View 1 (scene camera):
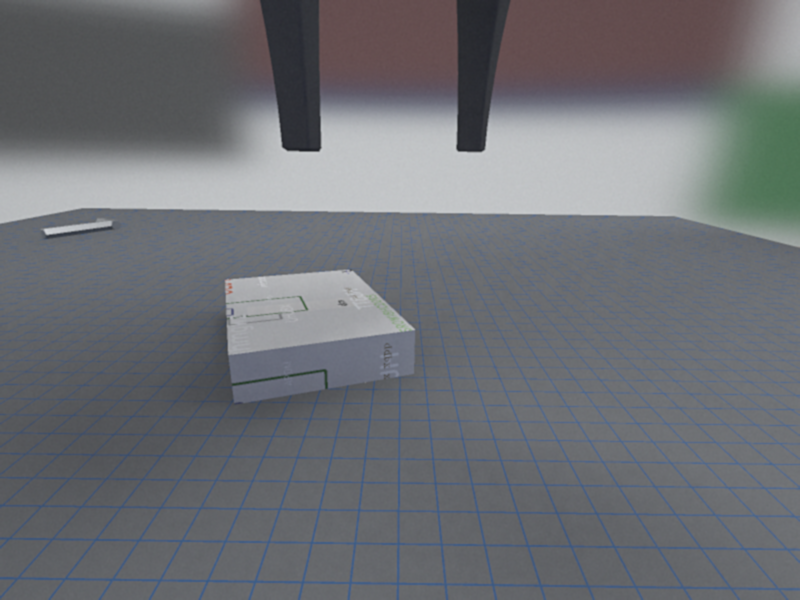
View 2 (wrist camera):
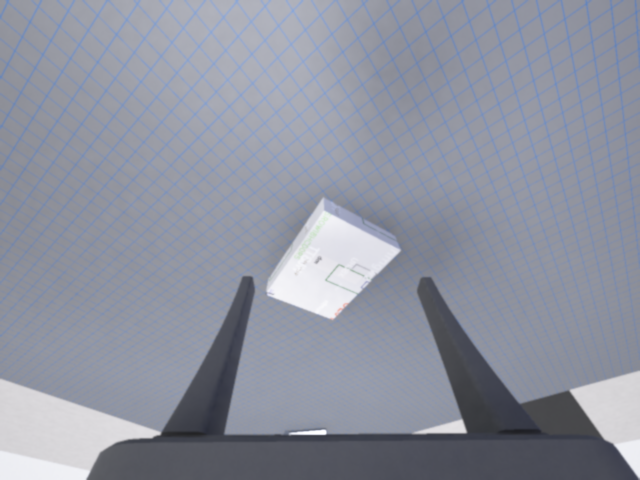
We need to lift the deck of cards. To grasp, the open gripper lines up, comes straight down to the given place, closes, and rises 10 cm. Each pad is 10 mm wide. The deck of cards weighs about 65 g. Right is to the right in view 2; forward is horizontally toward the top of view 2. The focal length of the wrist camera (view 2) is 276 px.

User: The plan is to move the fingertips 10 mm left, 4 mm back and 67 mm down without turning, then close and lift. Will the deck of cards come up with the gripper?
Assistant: No.

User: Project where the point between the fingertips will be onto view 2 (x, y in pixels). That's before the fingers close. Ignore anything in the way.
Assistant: (314, 212)

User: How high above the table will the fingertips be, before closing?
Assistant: 7 mm

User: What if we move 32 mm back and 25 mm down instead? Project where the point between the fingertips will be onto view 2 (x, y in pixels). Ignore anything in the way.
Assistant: (332, 291)

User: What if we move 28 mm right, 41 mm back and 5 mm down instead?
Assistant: (385, 331)

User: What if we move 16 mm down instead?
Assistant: (334, 259)

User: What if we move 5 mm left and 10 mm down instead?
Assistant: (325, 268)
